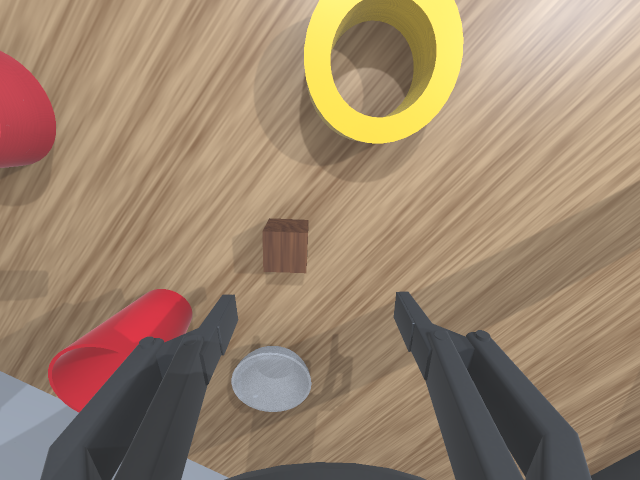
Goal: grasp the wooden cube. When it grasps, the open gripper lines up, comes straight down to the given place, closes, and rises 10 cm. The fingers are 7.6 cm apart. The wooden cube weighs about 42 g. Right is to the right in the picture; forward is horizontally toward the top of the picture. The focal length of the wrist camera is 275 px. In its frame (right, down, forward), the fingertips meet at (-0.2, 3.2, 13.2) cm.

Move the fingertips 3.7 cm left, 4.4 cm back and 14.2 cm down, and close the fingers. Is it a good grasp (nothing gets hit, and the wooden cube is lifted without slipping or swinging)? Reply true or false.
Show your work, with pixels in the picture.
Open fingertips: (241, 262) and (316, 261)
Their height above the table: 2.3 cm
Way in: clear.
The fingers overlap it by 1.8 cm from their tips.
Width at the pads: 4.2 cm
Once gripped, the pads press on it head-on.
Weight: about 42 g
Center of mass: (287, 244), 1.8 cm horizontally from the middle of where it's gripped
The pads can hold that.
Answer: true

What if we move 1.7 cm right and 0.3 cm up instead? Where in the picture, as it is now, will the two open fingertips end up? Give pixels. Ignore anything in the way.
(270, 311) and (431, 308)

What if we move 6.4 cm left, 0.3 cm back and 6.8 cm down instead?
(171, 255) and (279, 253)
